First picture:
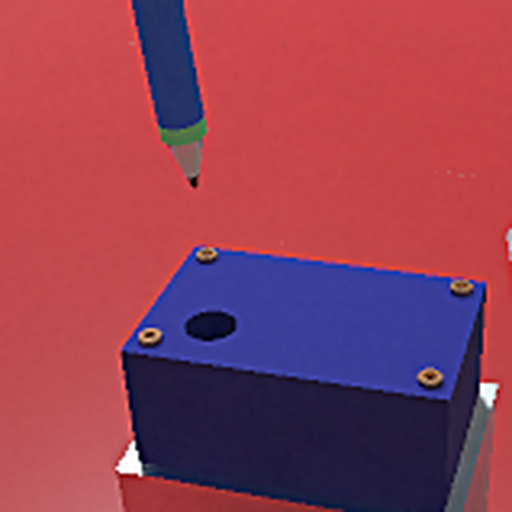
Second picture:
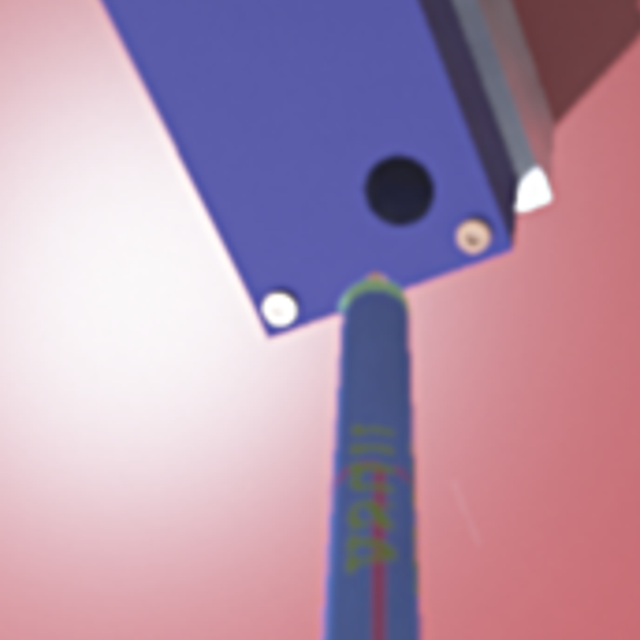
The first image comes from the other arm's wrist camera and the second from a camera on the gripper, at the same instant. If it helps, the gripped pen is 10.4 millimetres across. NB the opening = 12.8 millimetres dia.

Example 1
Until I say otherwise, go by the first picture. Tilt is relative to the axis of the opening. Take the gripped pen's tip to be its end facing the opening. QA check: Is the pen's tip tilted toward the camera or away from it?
The tip is tilted 4.2° away from the camera.
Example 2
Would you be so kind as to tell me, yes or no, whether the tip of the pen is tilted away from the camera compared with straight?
Yes
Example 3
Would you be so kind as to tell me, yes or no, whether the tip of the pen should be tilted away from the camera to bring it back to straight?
No
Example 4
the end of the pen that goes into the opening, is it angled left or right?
right
